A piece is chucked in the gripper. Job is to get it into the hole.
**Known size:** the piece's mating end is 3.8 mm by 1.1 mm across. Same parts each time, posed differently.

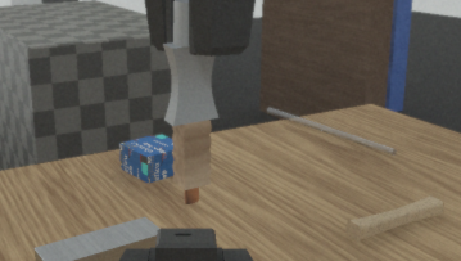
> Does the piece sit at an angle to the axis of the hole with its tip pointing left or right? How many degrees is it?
0.2 degrees right
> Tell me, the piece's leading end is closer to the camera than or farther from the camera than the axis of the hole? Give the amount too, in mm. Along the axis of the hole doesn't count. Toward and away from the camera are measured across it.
1 mm closer
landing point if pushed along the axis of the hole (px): [191, 235]

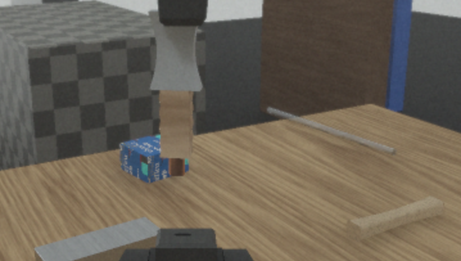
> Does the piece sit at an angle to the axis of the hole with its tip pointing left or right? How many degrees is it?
0.3 degrees right
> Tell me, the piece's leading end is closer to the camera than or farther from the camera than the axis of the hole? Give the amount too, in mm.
0 mm
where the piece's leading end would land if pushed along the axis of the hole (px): [177, 234]

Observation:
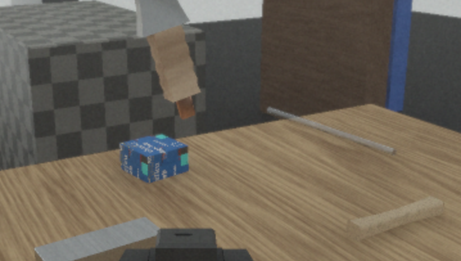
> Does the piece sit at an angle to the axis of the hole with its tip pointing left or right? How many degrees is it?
15.2 degrees right
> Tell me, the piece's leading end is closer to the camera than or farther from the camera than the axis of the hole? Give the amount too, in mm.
1 mm closer
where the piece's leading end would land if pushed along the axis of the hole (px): [188, 235]

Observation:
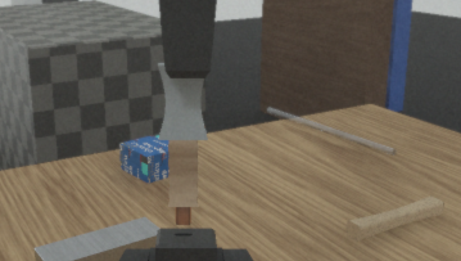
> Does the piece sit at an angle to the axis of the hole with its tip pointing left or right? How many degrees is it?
0.0 degrees
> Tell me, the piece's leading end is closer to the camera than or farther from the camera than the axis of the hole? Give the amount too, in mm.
0 mm
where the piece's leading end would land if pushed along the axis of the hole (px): [183, 234]

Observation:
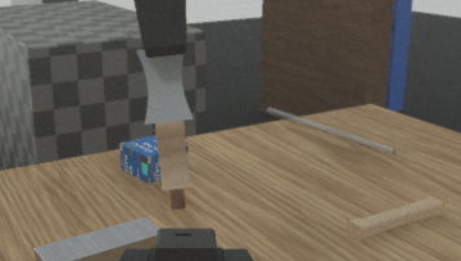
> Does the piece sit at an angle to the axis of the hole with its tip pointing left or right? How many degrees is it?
6.3 degrees right
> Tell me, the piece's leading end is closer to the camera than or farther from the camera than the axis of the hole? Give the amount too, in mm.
0 mm
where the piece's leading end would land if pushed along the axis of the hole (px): [178, 234]

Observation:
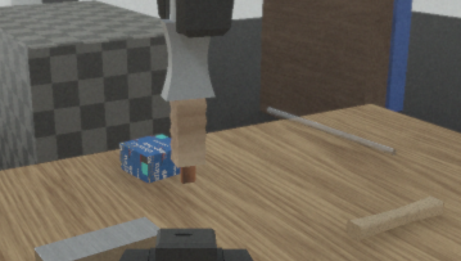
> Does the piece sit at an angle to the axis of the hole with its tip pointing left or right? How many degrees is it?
0.2 degrees right
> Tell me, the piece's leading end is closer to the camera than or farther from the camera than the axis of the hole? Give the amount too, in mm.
0 mm
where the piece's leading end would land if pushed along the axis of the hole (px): [188, 234]

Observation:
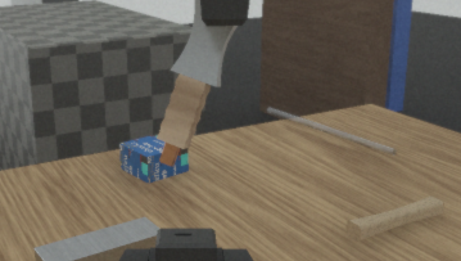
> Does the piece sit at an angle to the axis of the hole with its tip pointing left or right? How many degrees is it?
18.9 degrees left
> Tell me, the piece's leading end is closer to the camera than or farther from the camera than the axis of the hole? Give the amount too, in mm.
1 mm closer
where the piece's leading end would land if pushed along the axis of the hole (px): [166, 235]

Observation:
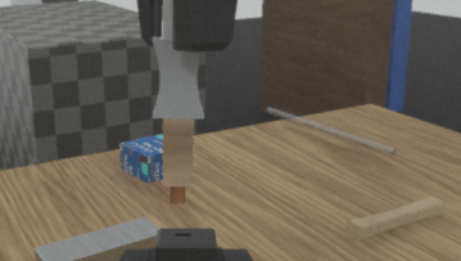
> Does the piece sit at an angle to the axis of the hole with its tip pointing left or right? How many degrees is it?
0.7 degrees left
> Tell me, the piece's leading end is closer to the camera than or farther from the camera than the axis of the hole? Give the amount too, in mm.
3 mm closer
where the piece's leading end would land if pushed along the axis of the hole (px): [177, 238]
